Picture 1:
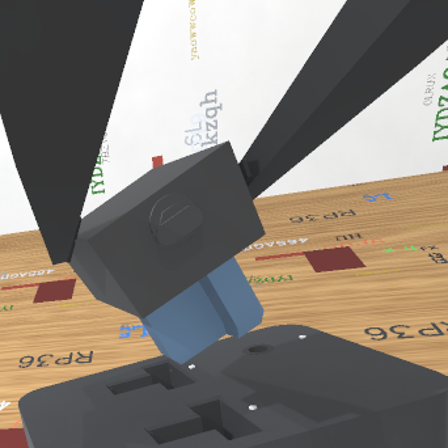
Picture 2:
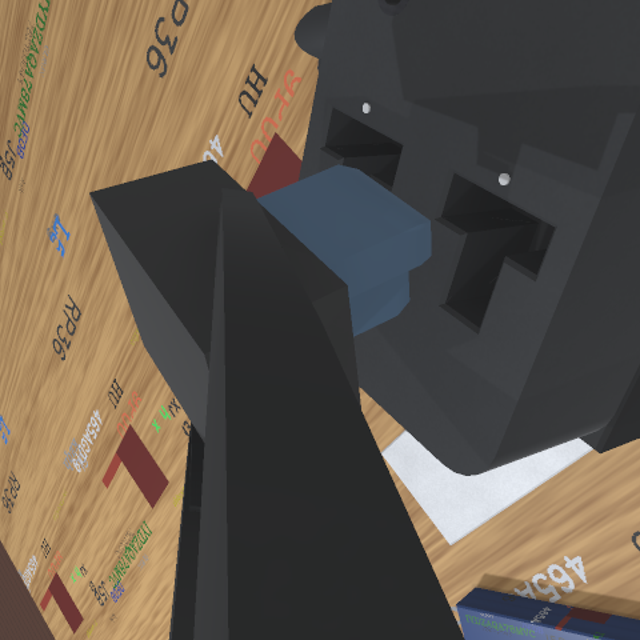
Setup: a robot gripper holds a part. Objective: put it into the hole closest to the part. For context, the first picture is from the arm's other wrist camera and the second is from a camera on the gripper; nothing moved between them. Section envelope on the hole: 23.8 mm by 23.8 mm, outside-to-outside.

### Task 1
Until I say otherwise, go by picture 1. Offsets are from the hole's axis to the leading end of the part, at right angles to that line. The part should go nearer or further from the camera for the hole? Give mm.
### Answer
Nearer, 2 mm.
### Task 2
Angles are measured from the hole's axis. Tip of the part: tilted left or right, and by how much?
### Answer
Right by 21°
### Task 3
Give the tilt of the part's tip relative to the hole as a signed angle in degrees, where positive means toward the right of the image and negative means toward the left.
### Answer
+21°
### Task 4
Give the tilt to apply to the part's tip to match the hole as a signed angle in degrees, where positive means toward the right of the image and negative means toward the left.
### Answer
-21°
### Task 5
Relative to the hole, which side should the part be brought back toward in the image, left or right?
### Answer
Left
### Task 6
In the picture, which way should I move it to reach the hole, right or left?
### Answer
left
